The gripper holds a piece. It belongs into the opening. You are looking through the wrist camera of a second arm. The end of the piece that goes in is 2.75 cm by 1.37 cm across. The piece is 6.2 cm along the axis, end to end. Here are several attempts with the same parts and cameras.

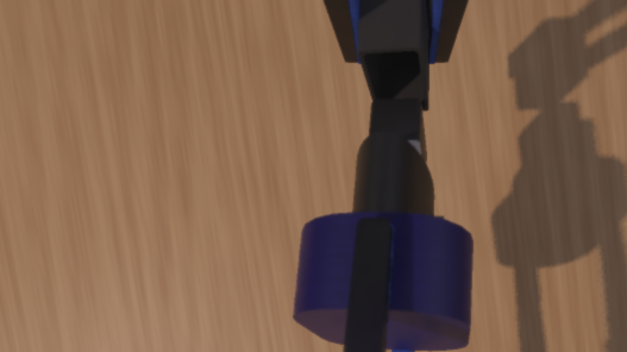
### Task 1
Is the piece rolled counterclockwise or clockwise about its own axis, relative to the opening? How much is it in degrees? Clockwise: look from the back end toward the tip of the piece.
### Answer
0 deg

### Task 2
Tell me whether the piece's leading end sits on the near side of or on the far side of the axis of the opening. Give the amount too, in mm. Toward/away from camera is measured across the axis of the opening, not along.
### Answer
far side, 6.8 mm

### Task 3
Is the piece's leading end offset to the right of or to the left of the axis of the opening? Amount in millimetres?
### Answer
right, 1.5 mm

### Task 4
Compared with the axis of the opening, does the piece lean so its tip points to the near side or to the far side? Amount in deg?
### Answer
far side, 6 deg

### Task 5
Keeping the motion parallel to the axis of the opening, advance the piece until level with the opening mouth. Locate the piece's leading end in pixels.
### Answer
[401, 97]

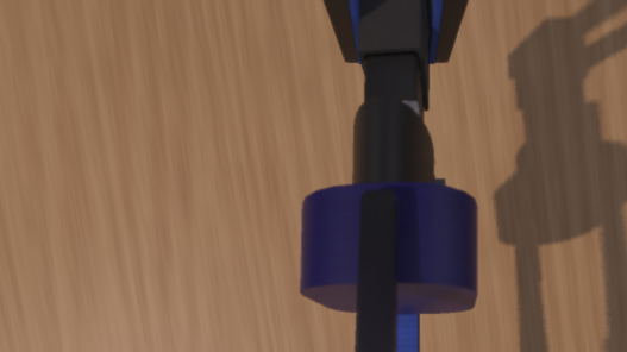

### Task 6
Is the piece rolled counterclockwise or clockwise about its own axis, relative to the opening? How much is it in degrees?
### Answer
0 deg

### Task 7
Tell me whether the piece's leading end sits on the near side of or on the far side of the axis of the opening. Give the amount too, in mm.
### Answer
0.0 mm

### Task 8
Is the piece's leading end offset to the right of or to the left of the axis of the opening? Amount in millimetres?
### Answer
right, 0.1 mm

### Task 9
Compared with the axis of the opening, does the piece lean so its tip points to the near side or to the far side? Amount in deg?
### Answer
0 deg

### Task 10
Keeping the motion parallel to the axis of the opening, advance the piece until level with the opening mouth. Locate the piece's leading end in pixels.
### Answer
[397, 84]

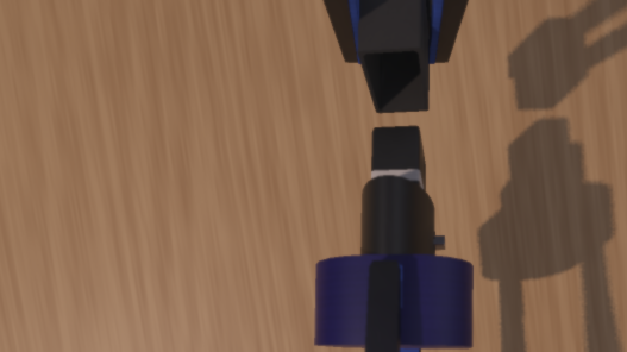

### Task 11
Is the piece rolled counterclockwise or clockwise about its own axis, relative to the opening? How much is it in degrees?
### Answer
0 deg

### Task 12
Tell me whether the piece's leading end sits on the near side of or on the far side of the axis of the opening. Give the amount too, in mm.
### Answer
far side, 13.9 mm

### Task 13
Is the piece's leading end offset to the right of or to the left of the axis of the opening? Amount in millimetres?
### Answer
right, 1.5 mm

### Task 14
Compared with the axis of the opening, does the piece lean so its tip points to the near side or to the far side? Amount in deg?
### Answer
near side, 2 deg

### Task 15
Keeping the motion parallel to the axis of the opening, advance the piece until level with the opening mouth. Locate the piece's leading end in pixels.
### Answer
[401, 110]
